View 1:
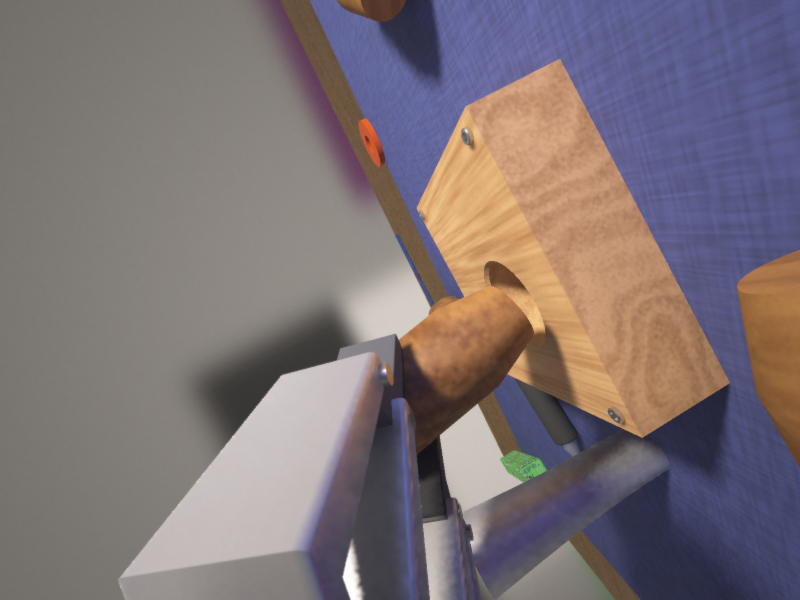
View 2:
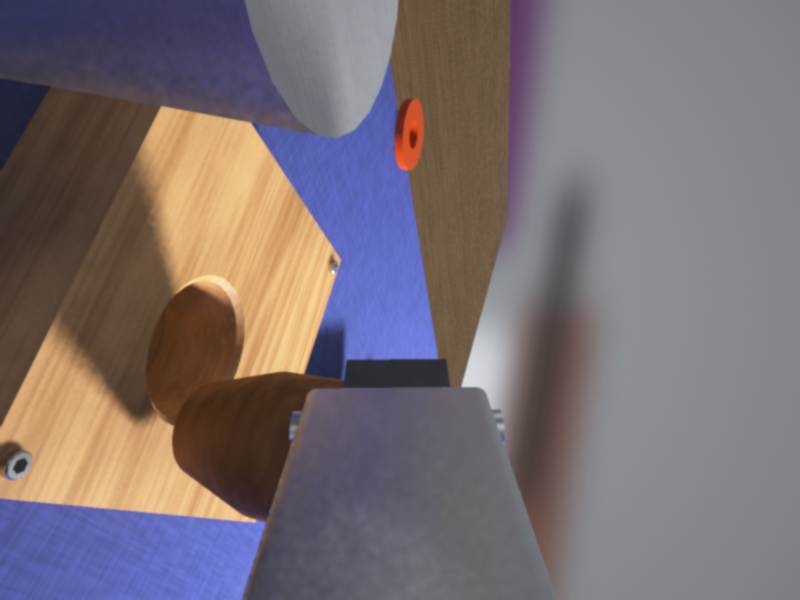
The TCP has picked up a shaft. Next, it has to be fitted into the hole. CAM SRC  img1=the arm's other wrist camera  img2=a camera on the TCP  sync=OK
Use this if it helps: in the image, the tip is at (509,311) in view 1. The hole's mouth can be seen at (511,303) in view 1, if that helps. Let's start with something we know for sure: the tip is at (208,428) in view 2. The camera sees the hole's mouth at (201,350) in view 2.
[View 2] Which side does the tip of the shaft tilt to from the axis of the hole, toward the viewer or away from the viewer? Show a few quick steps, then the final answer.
If it were straight, the shaft would be seen about 58° from end-on
It's seen about 48° from end-on
Its rear end leans 58 - 48 = 10° toward the viewer, so its tip points away from the viewer
So: away
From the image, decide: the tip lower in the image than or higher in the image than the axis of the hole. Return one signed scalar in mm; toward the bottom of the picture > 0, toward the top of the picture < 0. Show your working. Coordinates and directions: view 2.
Tip at (208,428), hole at (201,350)
Gap along the axis ≈ 8.5 mm
Pushed straight in, it lands at (177,420)
Its miss has a component of 73.8 px toward the bottom of the picture
Scale that way ≈ 4.35 px/mm
Offset = 73.8 / 4.35 = 17.0 mm
So: 17.0
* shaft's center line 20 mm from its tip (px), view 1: (462,350)
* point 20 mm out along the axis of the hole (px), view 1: (466,329)
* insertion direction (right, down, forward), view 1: [0.87, -0.48, 0.08]
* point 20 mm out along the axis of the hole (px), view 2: (274,366)
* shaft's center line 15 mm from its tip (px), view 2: (261,440)
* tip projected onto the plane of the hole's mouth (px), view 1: (531,299)
